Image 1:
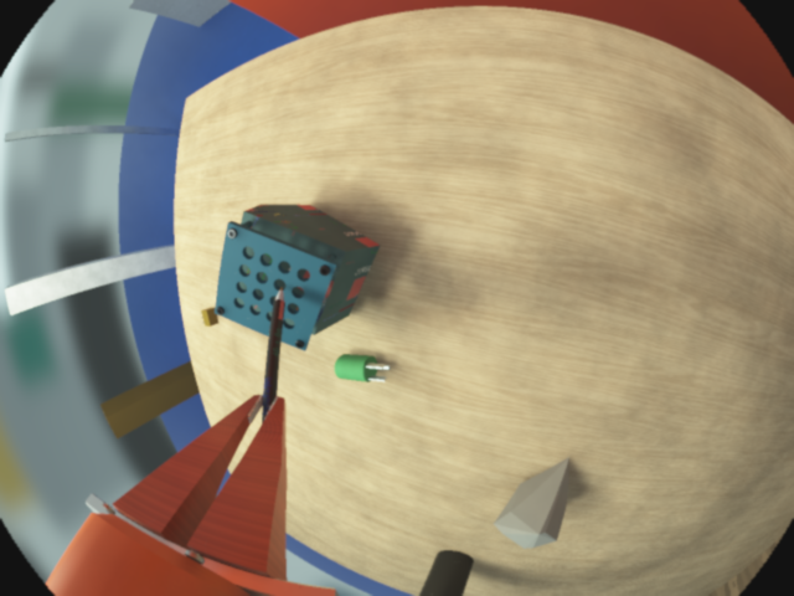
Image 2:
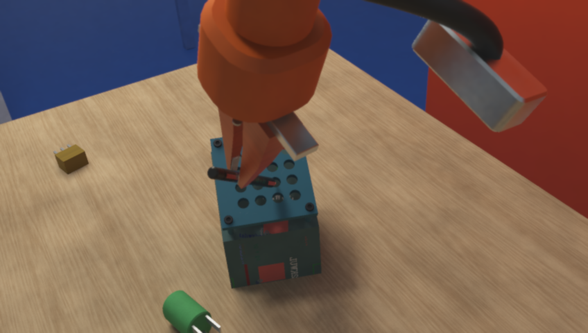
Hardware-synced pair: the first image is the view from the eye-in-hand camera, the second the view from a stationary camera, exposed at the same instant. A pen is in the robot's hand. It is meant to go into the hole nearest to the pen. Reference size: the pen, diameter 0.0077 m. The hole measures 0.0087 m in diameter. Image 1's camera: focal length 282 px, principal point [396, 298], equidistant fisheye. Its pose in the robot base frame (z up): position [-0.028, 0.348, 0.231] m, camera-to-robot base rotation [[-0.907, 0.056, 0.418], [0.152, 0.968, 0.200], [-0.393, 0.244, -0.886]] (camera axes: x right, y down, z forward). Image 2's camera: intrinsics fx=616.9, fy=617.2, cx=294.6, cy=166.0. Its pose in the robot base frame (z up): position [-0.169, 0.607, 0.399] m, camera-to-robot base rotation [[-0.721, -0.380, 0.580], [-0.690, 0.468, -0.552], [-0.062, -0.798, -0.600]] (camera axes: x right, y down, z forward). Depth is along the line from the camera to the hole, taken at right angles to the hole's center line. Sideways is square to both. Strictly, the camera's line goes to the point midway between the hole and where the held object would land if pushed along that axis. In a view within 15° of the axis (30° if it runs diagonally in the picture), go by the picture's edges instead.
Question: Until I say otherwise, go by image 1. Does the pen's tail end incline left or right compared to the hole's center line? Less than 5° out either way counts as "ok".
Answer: Right
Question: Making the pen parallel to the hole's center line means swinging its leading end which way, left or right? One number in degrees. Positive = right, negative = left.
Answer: 23
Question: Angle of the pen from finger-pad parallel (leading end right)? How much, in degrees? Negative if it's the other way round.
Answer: -6
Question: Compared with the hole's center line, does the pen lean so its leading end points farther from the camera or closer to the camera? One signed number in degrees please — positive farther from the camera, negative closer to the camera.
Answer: -18
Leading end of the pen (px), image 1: [281, 287]
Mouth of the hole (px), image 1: [279, 285]
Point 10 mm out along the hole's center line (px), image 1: [274, 292]
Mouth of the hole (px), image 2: [275, 182]
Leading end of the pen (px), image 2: [275, 183]
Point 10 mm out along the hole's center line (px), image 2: [275, 176]
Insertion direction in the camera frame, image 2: [-0.02, 0.45, 0.90]
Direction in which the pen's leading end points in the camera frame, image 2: [0.32, 0.09, 0.94]
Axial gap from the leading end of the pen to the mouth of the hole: 0.0021 m
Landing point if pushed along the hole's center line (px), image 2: [275, 184]
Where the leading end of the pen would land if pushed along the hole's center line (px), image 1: [282, 286]
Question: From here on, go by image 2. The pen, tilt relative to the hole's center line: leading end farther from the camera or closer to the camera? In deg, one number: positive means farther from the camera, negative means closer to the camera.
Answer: 21
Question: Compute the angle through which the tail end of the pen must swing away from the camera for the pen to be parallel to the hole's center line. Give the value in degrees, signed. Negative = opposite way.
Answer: 21
